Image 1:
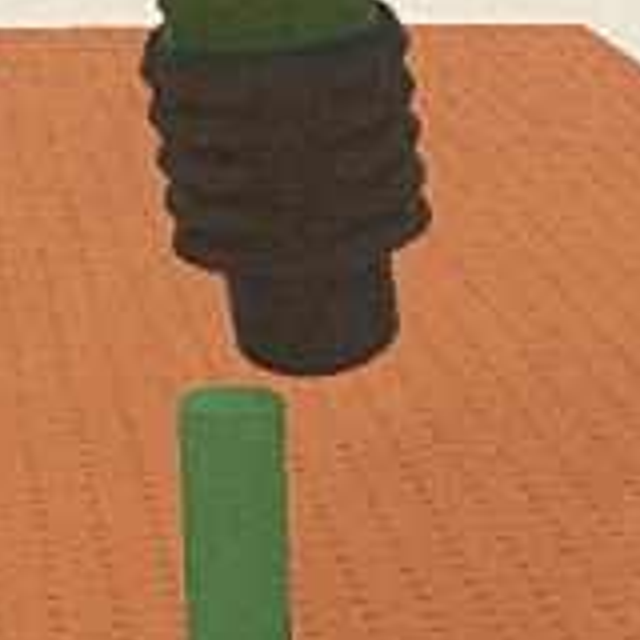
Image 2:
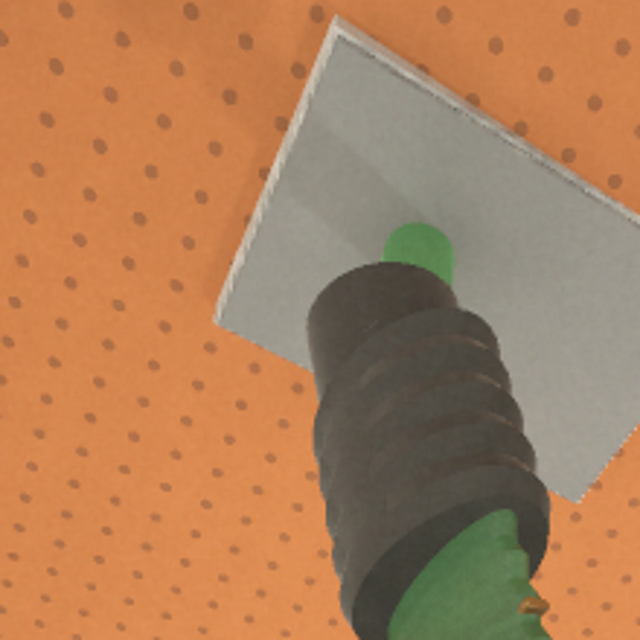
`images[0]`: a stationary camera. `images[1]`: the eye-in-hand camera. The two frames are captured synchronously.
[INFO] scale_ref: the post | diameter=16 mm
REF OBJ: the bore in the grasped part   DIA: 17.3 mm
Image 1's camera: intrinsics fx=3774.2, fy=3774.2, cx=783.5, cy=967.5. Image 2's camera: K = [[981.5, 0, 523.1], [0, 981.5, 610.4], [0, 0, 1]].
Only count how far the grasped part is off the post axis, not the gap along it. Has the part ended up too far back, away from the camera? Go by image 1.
Yes
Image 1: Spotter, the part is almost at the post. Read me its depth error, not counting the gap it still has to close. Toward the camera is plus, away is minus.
-8 mm
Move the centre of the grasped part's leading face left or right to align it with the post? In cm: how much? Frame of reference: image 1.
Left, 1.3 cm
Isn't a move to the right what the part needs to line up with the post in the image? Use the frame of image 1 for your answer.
No
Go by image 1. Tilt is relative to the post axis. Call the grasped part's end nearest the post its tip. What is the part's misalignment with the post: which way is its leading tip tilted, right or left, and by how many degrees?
Right, 6 degrees
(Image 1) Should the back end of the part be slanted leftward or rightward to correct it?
It should be slanted rightward.
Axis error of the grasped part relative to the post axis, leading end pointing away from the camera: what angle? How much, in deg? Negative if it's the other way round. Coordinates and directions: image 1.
20
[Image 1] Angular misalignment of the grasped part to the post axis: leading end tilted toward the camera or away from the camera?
Away
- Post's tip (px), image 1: (231, 400)
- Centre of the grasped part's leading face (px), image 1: (317, 329)
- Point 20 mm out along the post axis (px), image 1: (226, 268)
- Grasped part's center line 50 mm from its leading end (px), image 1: (272, 39)
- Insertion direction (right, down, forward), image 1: [-0.03, 0.91, 0.41]
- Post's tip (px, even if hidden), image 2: (396, 387)
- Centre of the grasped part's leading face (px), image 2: (384, 327)
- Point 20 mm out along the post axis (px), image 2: (385, 447)
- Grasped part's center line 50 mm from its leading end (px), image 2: (446, 574)
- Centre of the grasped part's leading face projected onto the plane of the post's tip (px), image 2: (389, 304)
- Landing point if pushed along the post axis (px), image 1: (319, 385)
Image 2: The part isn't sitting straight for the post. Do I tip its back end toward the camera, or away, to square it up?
Toward
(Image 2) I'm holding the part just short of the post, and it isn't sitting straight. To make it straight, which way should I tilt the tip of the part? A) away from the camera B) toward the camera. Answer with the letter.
A
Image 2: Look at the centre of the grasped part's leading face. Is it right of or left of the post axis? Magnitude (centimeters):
Left, 0.4 cm
